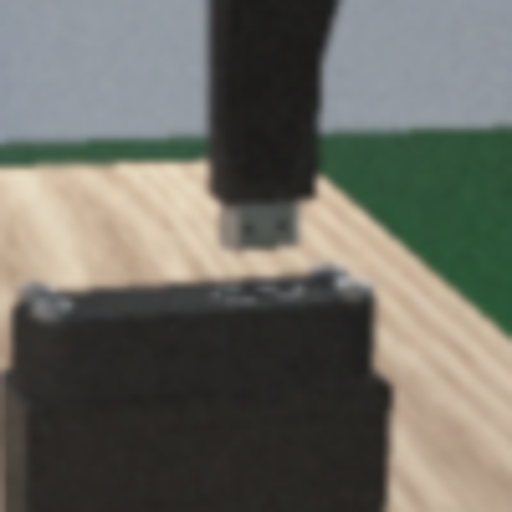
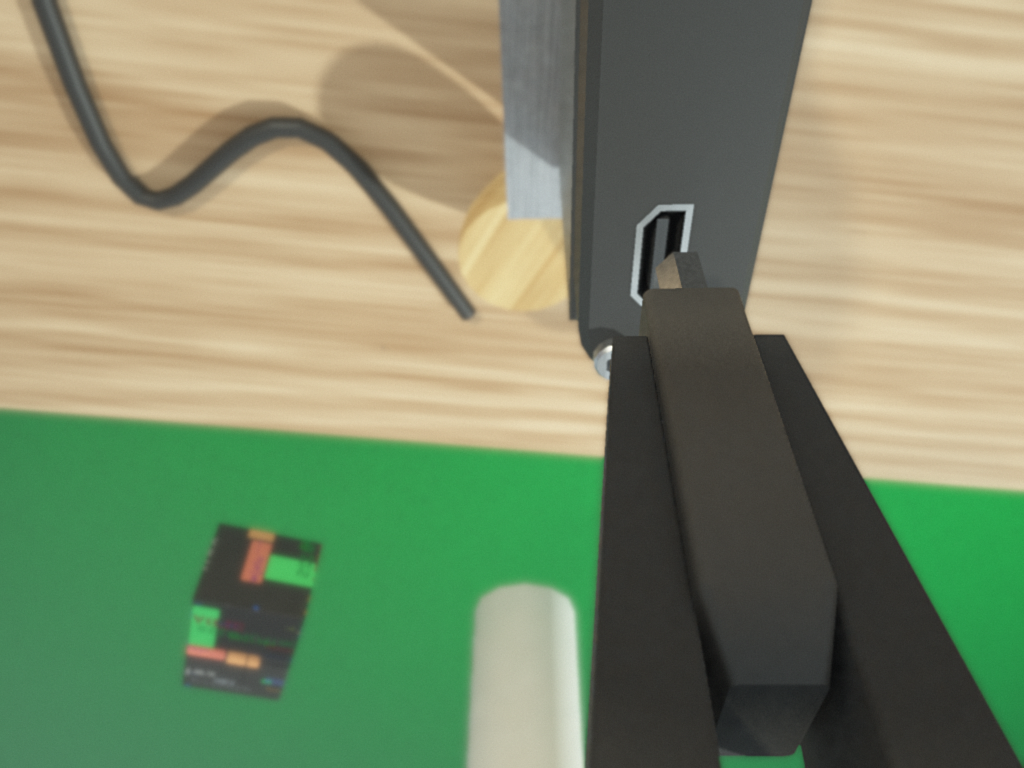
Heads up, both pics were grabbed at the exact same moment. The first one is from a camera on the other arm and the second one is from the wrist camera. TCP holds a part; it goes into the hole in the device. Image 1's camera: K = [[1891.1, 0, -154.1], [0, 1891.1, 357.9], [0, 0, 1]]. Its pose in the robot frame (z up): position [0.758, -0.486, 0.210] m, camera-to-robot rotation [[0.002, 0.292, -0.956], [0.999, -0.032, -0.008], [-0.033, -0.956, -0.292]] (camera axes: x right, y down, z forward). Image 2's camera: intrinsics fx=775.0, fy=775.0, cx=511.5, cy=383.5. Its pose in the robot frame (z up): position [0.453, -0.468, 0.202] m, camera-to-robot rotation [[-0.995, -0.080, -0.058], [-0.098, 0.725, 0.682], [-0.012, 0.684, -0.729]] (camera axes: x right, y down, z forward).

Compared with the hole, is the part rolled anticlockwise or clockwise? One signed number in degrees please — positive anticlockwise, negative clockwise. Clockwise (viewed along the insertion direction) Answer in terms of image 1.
0.0
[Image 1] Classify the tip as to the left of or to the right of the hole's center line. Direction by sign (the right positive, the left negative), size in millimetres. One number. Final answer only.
-0.1
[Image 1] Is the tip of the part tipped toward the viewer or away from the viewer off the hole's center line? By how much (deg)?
0.3° away
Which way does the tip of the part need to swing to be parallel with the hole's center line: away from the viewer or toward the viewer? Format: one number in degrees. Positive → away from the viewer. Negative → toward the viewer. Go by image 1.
-0.3
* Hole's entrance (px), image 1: (259, 293)
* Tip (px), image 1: (260, 247)
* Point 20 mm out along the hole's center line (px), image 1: (262, 183)
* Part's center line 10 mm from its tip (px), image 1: (261, 192)
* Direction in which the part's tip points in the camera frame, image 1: [0.04, 0.95, 0.30]
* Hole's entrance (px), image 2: (659, 261)
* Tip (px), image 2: (670, 300)
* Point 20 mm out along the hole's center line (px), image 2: (683, 366)
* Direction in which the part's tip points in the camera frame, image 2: [0.02, -0.68, 0.73]
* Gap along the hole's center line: 8.3 mm
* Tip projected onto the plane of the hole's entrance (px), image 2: (661, 260)
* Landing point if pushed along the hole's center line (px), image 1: (258, 292)
